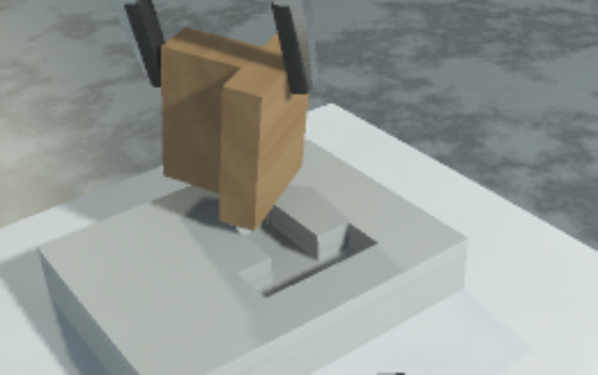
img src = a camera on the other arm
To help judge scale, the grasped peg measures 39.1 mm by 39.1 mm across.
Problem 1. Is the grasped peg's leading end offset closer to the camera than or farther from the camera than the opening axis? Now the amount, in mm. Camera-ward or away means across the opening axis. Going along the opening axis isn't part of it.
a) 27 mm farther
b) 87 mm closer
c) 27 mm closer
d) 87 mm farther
a
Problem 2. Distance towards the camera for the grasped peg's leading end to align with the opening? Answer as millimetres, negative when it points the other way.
27
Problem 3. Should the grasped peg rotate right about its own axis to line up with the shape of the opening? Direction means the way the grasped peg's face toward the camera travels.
No
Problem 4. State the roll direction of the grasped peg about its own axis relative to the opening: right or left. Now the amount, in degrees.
31° right
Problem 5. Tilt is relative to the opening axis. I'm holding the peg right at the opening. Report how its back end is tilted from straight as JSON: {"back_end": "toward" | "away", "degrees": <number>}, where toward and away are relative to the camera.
{"back_end": "toward", "degrees": 6}
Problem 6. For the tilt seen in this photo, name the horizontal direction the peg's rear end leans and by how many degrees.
Right, 6°
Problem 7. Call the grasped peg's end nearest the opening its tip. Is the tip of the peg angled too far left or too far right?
Too far left
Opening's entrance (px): [283, 237]
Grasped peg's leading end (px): [225, 180]
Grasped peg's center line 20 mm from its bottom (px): [227, 129]
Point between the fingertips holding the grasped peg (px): [230, 83]
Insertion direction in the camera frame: [0.02, 0.85, 0.52]
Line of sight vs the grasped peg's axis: 53°
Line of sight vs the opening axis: 55°
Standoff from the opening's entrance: 6 mm
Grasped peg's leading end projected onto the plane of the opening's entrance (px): [226, 196]
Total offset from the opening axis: 32 mm
